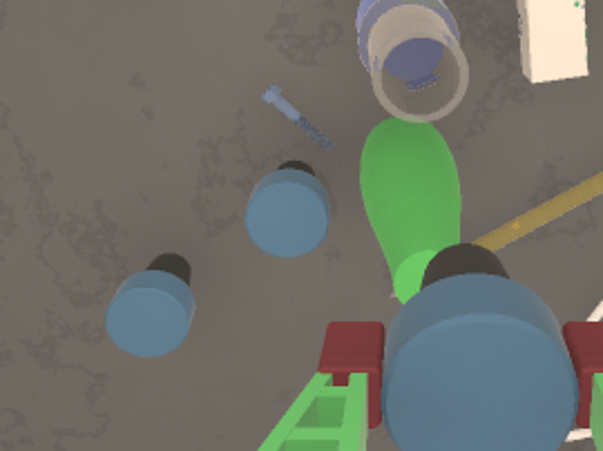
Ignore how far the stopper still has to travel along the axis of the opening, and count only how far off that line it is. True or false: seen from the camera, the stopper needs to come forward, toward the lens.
True
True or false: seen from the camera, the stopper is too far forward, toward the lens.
False
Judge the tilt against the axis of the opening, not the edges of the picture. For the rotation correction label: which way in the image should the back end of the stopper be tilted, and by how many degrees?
Right, 4°
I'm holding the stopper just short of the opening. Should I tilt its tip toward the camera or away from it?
Toward the camera.
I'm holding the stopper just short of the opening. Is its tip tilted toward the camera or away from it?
Away from the camera.
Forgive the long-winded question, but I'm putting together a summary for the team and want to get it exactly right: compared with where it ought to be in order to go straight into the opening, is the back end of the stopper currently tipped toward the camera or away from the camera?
Toward
